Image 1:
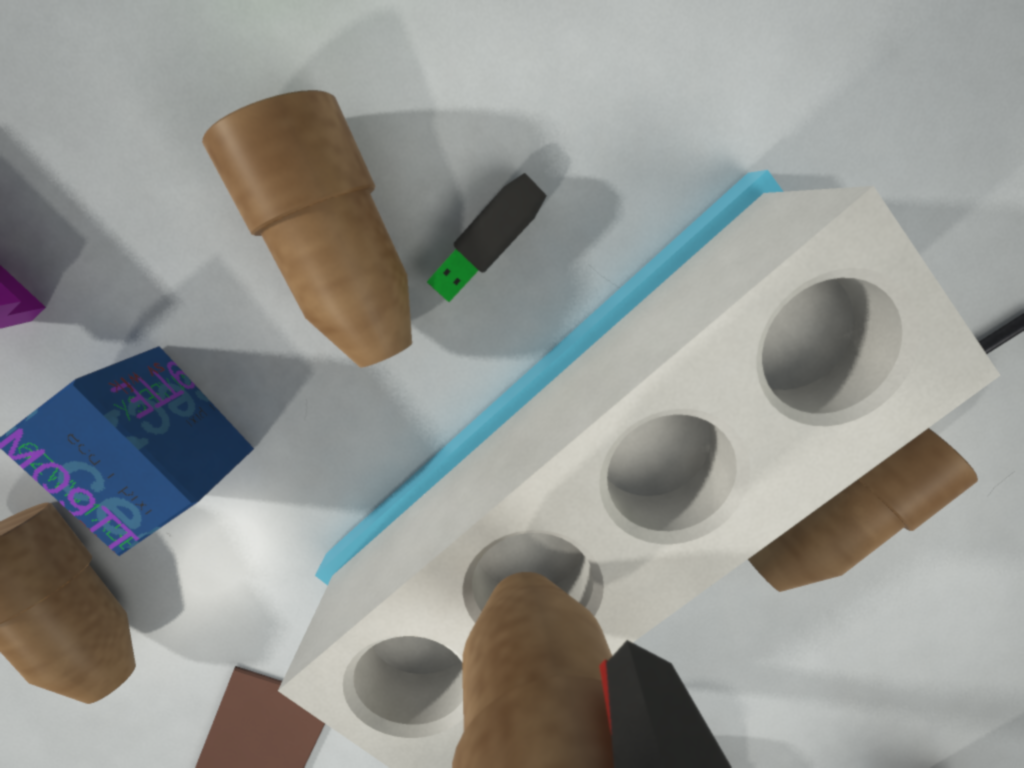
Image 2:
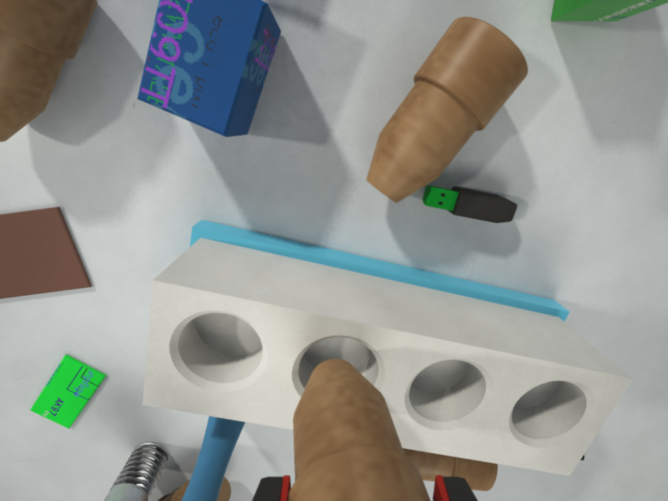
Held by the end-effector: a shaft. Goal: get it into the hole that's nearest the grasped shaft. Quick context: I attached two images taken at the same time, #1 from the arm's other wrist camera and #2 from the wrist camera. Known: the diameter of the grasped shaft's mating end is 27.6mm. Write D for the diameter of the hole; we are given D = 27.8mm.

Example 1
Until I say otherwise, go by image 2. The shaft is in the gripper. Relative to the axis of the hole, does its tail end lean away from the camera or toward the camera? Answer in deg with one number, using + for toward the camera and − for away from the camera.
-2.2
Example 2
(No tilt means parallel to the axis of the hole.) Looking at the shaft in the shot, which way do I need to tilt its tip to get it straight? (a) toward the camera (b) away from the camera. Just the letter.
b
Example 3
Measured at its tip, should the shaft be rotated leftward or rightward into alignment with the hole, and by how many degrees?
Rightward, 6.6°
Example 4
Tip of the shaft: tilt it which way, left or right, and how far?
6.6° to the right
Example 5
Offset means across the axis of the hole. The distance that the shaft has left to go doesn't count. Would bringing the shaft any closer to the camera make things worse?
Yes
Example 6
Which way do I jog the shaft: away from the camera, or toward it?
away
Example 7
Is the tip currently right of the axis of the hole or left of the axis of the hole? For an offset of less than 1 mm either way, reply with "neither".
Left
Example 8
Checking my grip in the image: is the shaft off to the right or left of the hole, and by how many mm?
Left, 2 mm
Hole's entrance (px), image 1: (533, 591)
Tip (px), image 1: (523, 602)
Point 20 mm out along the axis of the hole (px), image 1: (538, 662)
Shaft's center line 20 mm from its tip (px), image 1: (537, 670)
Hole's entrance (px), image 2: (338, 375)
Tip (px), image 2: (333, 377)
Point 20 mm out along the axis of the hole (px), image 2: (340, 422)
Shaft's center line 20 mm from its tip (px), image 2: (342, 427)
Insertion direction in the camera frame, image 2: [-0.03, -0.34, 0.94]
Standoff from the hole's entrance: 3 mm
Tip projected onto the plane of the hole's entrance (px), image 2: (333, 372)
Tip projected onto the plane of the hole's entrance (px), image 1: (523, 594)
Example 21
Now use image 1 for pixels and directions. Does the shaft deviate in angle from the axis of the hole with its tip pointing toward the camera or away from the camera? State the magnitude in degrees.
Away, 4.3°
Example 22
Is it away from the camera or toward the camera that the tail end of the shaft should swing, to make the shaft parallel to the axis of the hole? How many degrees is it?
Away, 4.3°
